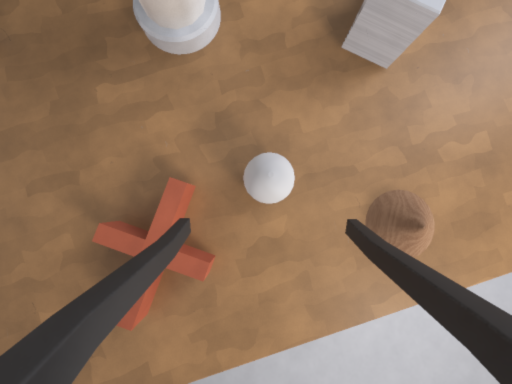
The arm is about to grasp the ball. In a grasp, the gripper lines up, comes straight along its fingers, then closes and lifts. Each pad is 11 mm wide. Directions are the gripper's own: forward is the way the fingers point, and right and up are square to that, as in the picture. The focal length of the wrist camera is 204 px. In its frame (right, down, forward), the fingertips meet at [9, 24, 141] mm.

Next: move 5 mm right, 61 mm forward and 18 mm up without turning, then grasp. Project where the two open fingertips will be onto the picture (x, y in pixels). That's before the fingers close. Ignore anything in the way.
[213, 180] and [326, 181]

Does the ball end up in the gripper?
Yes.

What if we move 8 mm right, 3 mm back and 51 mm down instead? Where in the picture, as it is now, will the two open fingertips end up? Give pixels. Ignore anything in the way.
[205, 289] and [349, 290]

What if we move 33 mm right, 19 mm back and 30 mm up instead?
[235, 192] and [425, 193]

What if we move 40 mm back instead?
[166, 259] and [379, 260]

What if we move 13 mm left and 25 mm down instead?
[174, 256] and [323, 257]

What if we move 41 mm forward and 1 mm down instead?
[204, 206] and [326, 207]

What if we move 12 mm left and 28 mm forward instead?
[186, 210] and [317, 211]

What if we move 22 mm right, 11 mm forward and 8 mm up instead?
[223, 209] and [370, 210]

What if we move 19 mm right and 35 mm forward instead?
[225, 207] and [350, 208]
